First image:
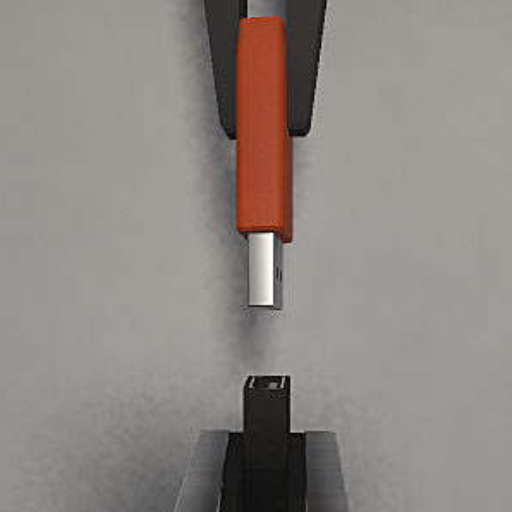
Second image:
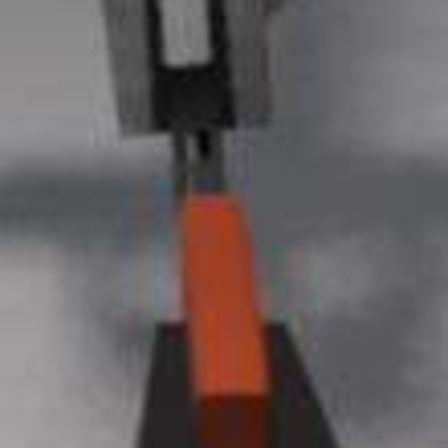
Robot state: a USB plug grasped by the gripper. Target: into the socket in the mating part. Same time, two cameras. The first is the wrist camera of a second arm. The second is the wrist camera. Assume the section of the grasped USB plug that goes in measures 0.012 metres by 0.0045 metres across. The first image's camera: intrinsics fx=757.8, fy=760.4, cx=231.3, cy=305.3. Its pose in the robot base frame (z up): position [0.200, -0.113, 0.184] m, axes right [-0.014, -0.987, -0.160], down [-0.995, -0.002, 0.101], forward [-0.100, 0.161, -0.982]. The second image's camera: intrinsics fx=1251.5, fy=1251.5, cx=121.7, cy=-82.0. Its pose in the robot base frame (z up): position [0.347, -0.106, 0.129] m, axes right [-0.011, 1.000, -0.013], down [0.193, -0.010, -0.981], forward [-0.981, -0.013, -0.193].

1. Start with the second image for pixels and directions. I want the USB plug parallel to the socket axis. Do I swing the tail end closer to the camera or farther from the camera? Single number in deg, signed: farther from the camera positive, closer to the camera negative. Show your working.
Leading end at (204, 196)
30 mm back along its center line: (220, 342)
If it were straight, that would be at (218, 317)
The difference has a component of 26.0 px farther from the camera
At about 7.83 px/mm, that's 26.0 / 7.83 = 3.3 mm
Its tail end leans asin(3.3 / 30) = 6° that way, so its leading end points closer to the camera
So: -6

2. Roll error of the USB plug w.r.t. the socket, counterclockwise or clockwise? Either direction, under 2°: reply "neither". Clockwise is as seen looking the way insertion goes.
Clockwise

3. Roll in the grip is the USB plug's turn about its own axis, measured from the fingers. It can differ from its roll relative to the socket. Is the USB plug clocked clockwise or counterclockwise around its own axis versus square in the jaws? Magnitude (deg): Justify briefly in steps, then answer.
Across its leading end, its midline runs from (187, 196) to (220, 196)
Square in the fingers, that would run from (187, 196) to (220, 196)
So it's rolled about 0°
So: 0°

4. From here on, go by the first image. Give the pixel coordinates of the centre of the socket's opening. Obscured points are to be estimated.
(267, 382)

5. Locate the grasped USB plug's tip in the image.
(265, 308)

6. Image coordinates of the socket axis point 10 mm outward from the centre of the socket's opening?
(267, 323)

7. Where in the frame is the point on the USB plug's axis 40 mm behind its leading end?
(265, 74)

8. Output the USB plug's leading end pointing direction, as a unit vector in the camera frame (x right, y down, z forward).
[0.00, 1.00, -0.06]

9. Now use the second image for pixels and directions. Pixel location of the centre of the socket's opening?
(199, 167)

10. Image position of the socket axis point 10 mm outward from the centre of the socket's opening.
(202, 199)

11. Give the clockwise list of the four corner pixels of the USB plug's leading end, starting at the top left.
(188, 158), (221, 158), (219, 234), (186, 234)

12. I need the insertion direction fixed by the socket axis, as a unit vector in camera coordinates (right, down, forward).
[0.01, -0.24, 0.97]

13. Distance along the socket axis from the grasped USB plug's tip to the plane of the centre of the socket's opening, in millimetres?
12.6 mm

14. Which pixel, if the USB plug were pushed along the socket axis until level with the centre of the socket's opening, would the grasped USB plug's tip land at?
(199, 157)

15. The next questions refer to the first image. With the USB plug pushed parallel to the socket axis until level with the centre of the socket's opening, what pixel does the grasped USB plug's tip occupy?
(266, 383)

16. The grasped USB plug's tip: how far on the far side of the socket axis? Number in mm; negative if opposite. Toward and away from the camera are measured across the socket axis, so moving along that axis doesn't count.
-1.6
